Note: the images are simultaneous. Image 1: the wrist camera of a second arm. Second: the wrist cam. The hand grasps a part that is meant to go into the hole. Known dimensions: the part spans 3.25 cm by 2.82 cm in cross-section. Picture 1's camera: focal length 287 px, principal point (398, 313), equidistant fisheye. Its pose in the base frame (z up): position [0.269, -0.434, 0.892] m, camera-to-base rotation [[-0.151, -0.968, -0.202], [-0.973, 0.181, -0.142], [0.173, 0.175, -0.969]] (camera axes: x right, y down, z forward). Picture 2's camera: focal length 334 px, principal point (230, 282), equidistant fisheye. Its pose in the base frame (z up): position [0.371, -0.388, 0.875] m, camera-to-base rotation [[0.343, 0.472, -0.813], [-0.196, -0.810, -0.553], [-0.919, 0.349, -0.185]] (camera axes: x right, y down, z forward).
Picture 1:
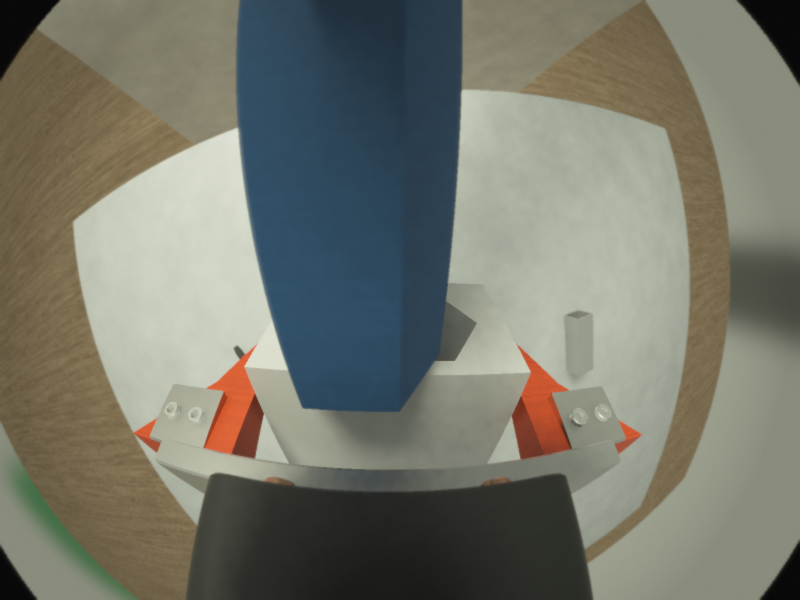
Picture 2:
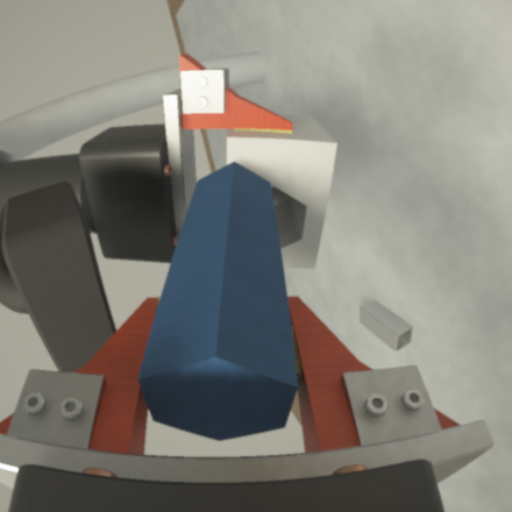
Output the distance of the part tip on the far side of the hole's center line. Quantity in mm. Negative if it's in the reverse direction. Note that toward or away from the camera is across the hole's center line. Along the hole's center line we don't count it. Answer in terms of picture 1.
-15.9
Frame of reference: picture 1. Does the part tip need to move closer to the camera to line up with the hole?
no
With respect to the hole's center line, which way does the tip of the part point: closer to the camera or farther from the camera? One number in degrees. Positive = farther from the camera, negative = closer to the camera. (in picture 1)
2.3
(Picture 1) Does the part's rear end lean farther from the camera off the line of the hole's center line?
no
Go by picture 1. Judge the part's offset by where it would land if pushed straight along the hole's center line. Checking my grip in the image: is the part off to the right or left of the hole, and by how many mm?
Left, 12.0 mm
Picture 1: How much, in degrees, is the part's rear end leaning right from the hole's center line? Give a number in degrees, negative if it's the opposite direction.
-1.1
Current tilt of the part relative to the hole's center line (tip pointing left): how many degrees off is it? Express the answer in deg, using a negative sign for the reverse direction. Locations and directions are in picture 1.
-1.1
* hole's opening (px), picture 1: (412, 322)
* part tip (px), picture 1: (357, 354)
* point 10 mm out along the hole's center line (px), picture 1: (414, 286)
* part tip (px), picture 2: (233, 199)
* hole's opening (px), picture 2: (271, 222)
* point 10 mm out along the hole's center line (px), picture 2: (273, 234)
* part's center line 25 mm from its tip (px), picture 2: (231, 231)
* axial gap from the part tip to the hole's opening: 2.8 mm
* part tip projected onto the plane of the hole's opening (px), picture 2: (233, 196)
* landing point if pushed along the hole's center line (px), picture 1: (358, 364)
